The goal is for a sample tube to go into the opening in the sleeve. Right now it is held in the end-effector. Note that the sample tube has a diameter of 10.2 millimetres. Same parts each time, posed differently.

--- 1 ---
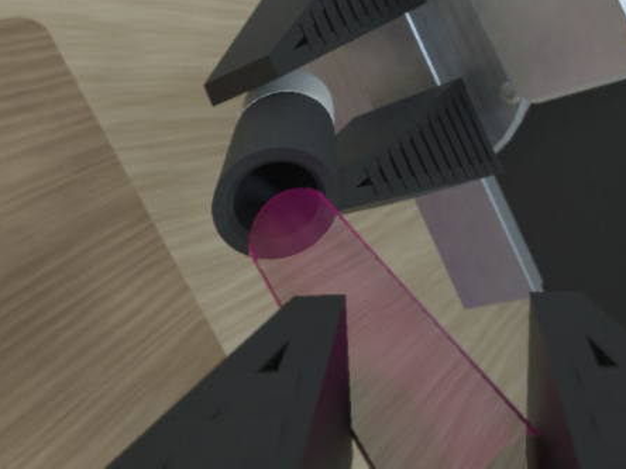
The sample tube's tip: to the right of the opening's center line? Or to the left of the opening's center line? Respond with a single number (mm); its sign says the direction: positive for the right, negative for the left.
1.7
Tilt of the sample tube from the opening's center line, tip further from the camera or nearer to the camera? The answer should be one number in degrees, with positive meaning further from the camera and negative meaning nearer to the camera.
5
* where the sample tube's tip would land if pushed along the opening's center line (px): (290, 203)

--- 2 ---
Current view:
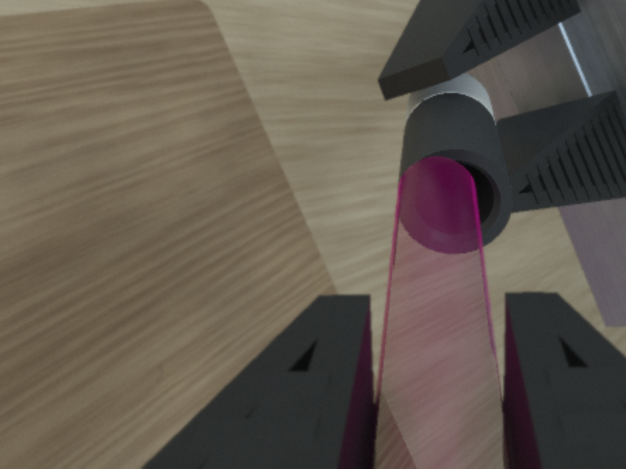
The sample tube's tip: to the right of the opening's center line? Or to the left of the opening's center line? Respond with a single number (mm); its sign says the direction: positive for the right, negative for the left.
-2.3
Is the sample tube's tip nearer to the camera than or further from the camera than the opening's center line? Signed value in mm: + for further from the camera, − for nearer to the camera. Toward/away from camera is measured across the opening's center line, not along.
-3.1
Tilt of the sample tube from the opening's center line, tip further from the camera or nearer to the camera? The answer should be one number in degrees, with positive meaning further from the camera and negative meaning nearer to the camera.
-1
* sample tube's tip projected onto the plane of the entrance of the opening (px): (436, 182)

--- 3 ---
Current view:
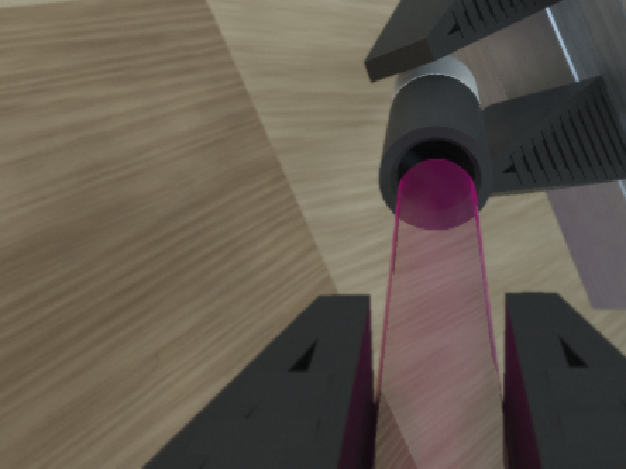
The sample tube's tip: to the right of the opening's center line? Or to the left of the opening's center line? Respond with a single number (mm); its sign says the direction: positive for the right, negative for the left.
0.1
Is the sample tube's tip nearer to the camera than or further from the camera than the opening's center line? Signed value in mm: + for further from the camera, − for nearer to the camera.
-0.2
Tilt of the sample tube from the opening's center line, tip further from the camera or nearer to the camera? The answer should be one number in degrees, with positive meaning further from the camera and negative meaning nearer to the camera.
0
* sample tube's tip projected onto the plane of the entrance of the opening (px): (436, 178)

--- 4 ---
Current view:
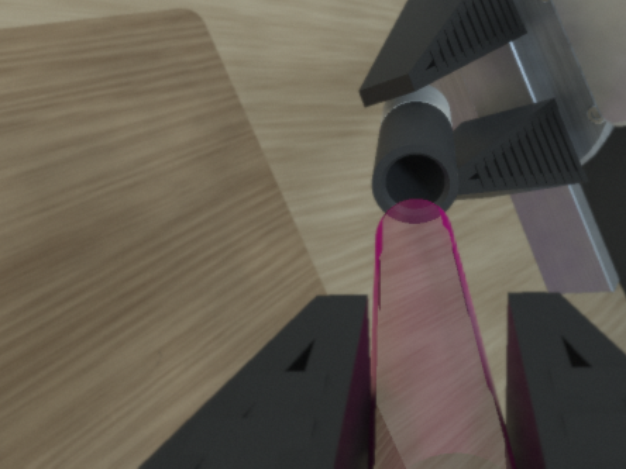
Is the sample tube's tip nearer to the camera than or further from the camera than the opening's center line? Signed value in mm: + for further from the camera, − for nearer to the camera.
-8.8
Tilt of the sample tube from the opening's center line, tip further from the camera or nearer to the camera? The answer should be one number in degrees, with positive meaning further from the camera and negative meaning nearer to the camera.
11
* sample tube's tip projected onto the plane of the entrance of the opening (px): (415, 139)
